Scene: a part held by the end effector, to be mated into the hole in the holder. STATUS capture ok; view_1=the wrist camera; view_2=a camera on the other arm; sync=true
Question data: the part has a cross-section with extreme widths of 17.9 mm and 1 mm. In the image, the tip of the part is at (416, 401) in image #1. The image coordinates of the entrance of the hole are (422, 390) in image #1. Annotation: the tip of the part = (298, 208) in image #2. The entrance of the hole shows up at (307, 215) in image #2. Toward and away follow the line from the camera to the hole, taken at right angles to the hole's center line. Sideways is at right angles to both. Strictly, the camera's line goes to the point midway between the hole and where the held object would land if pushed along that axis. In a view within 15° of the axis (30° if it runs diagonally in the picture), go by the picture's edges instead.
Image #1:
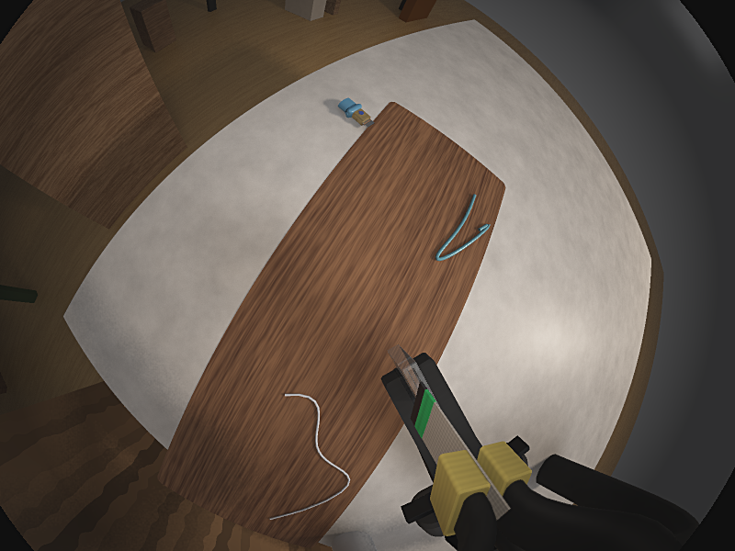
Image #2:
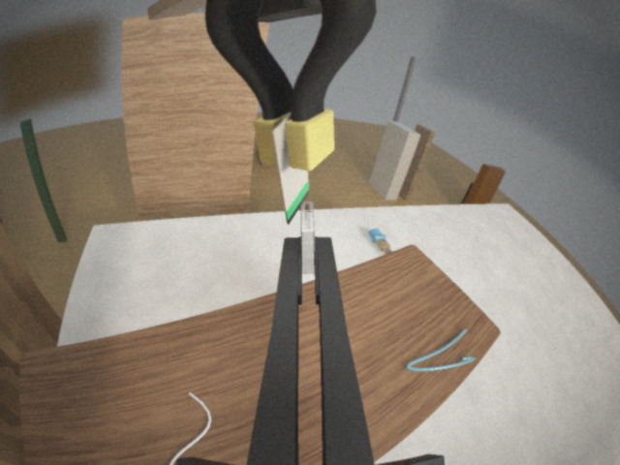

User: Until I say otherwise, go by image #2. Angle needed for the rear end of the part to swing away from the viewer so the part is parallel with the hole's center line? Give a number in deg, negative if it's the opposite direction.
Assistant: 21
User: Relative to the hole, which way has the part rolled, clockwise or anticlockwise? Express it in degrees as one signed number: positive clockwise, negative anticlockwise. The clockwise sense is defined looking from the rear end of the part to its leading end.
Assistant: 29
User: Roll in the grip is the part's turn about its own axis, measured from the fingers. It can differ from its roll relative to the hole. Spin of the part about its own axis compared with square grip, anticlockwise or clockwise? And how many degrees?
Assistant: 2° clockwise
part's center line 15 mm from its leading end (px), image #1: (435, 432)
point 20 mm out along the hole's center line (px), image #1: (443, 416)
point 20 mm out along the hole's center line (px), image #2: (306, 175)
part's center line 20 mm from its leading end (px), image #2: (295, 178)
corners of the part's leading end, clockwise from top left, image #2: (306, 193), (308, 194), (288, 224), (286, 223)
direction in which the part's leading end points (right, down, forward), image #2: [0.04, 0.49, 0.87]
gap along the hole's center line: 3.9 mm
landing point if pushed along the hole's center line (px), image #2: (298, 215)
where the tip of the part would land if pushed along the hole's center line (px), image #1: (412, 396)
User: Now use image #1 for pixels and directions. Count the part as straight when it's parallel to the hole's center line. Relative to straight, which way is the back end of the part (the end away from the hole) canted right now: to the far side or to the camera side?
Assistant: Far side
